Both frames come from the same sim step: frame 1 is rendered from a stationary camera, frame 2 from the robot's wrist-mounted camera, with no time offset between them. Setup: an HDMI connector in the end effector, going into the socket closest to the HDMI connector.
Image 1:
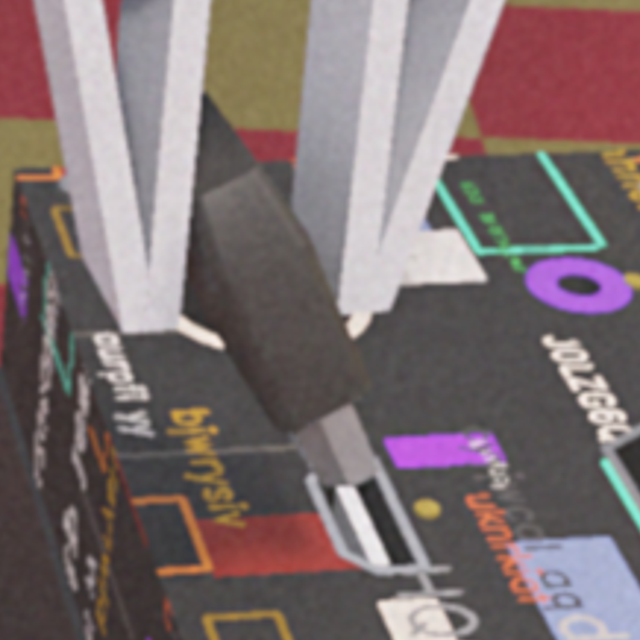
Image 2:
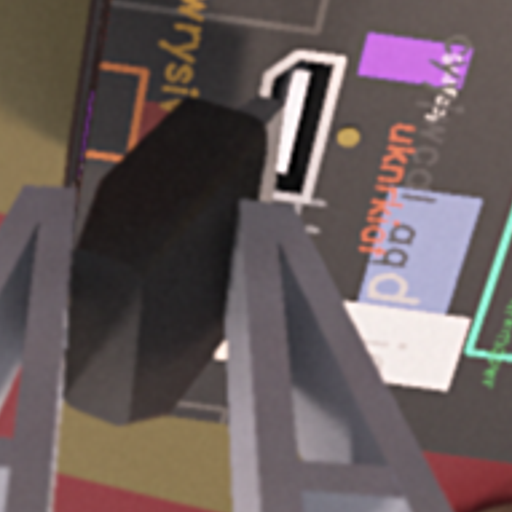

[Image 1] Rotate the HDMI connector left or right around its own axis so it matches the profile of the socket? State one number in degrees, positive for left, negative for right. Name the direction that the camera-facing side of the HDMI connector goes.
+5
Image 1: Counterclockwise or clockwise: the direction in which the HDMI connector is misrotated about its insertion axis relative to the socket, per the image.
counterclockwise
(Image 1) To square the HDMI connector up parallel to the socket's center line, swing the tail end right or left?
right
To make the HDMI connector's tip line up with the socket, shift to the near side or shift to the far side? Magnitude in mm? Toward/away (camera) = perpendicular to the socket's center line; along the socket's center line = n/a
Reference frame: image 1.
1 mm to the far side
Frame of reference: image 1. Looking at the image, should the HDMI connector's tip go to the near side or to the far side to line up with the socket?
far side
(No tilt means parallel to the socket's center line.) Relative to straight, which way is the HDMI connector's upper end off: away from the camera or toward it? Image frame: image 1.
Its upper end is off toward the camera.
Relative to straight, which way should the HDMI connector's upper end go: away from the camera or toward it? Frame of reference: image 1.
Its upper end should go away from the camera.
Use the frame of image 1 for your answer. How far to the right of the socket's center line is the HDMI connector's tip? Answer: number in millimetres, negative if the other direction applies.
-4
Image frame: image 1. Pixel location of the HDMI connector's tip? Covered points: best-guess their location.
(326, 442)
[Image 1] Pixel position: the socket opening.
(362, 515)
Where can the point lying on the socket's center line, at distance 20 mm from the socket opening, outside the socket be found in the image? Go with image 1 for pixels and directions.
(388, 296)
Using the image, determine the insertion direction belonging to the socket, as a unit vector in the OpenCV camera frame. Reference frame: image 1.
[-0.08, 0.94, 0.34]
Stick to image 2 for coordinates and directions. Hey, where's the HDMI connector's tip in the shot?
(254, 163)
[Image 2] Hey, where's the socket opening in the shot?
(290, 127)
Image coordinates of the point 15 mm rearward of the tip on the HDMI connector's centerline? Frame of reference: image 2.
(183, 244)
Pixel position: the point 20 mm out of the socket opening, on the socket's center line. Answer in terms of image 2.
(306, 260)
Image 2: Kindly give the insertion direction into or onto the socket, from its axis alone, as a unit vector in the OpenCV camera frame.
[0.06, -0.50, 0.86]
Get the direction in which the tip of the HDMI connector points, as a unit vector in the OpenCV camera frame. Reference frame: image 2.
[0.48, -0.39, 0.79]
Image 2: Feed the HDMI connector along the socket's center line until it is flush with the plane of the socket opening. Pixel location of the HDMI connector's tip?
(251, 121)
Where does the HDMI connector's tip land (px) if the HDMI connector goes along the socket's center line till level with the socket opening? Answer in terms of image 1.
(318, 517)
